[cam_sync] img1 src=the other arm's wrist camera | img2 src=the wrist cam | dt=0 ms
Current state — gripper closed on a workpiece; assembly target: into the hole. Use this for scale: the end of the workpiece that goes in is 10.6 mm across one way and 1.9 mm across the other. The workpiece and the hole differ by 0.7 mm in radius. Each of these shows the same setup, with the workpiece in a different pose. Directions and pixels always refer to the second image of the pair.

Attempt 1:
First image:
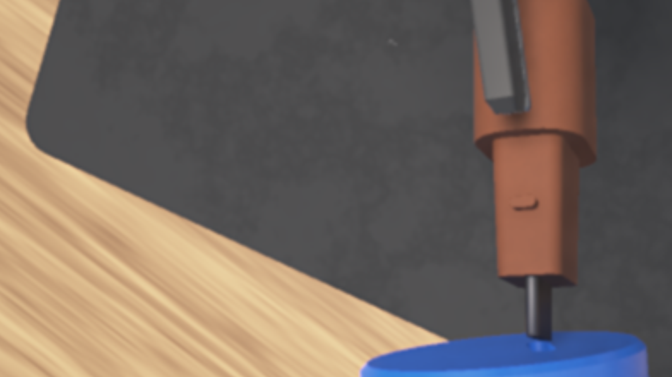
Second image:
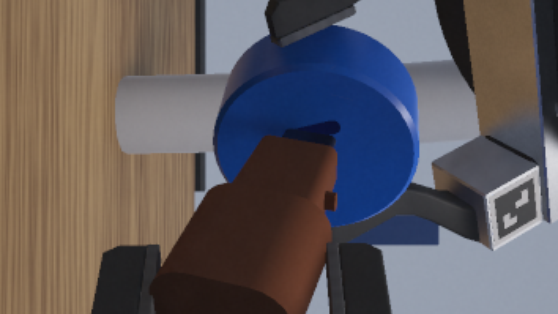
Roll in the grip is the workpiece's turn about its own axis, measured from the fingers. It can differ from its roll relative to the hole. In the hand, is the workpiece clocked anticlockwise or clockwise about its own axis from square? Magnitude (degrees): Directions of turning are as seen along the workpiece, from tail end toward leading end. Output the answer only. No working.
anticlockwise, 0.7°

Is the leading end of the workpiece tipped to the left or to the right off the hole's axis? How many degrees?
right, 11.4°

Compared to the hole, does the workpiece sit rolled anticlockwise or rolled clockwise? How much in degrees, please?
clockwise, 19.7°

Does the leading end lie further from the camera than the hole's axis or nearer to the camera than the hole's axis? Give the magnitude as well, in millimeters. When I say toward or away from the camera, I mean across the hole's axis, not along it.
0.0 mm
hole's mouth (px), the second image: [311, 132]
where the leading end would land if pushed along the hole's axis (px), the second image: [311, 132]

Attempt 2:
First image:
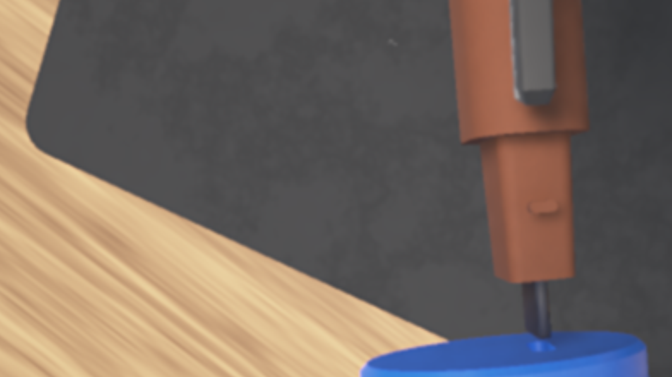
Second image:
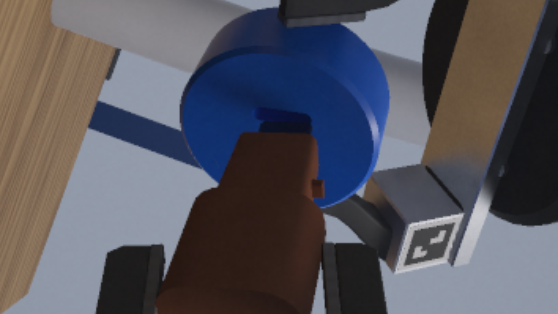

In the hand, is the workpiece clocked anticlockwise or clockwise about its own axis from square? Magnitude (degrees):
anticlockwise, 6.0°

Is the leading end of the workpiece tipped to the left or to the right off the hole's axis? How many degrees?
left, 3.1°

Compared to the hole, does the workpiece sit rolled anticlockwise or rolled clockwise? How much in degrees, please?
anticlockwise, 6.0°
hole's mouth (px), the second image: [282, 116]
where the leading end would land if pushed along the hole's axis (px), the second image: [288, 119]

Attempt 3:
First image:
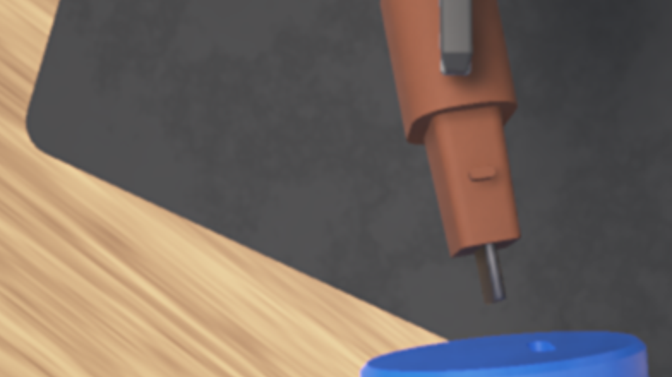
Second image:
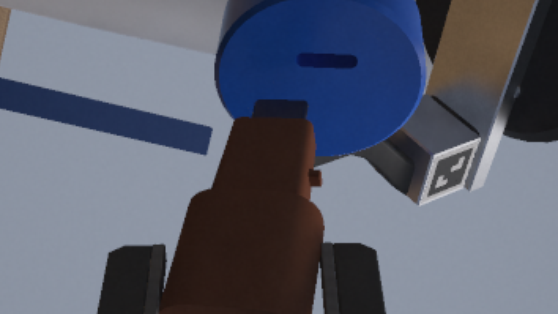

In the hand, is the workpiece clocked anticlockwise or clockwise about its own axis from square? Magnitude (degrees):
anticlockwise, 8.0°

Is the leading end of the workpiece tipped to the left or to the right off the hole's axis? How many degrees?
right, 5.8°

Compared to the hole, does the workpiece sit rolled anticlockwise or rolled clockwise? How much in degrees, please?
anticlockwise, 7.1°

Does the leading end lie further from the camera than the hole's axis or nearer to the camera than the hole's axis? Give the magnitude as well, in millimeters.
further, 5.6 mm
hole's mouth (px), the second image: [326, 60]
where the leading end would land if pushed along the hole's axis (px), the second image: [283, 81]

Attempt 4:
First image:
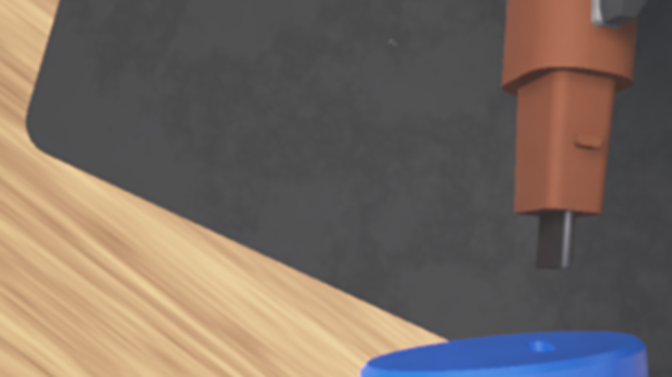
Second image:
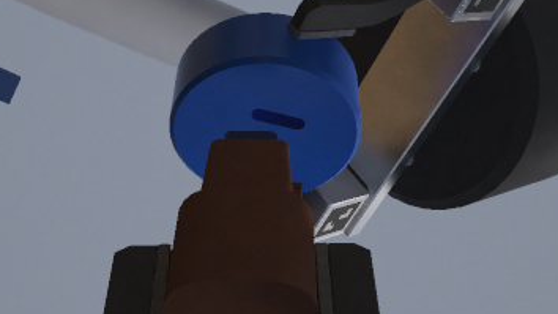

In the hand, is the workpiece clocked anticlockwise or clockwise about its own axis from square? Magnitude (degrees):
clockwise, 0.2°

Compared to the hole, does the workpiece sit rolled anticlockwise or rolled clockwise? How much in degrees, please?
anticlockwise, 17.1°

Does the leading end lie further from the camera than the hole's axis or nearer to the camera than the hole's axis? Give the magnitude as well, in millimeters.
nearer, 5.5 mm
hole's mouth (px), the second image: [278, 119]
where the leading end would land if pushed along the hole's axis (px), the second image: [252, 99]

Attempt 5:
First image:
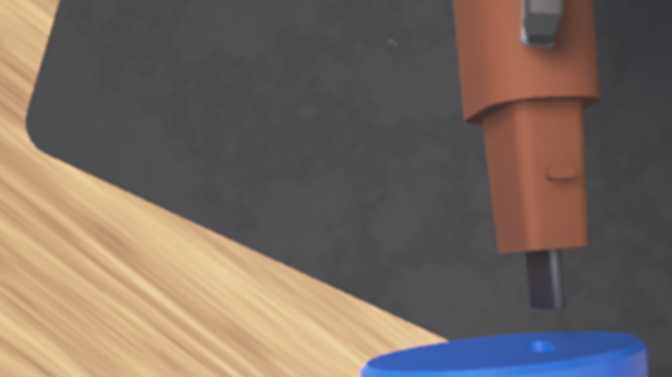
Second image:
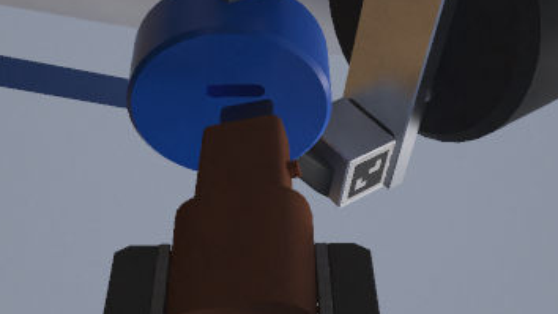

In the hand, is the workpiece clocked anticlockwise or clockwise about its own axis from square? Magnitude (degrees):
anticlockwise, 14.2°

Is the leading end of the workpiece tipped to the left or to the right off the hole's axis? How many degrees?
right, 0.5°

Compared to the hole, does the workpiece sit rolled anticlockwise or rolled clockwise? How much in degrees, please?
anticlockwise, 14.2°

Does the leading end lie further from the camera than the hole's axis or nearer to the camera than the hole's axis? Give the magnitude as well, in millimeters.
nearer, 1.3 mm
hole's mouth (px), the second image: [234, 91]
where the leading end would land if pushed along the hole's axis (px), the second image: [247, 86]
